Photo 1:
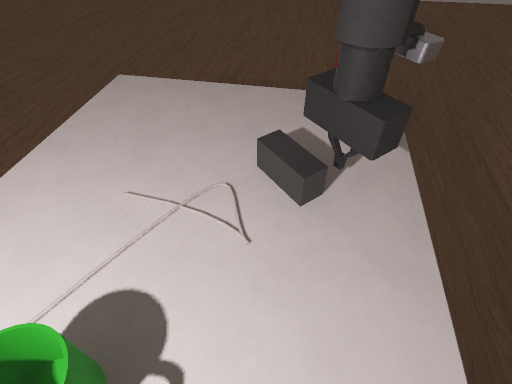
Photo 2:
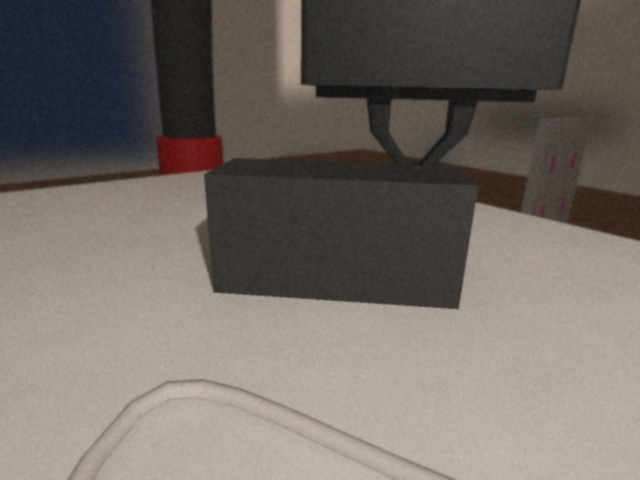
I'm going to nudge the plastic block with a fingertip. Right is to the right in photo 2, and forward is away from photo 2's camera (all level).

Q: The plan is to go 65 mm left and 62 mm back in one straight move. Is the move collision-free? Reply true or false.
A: false
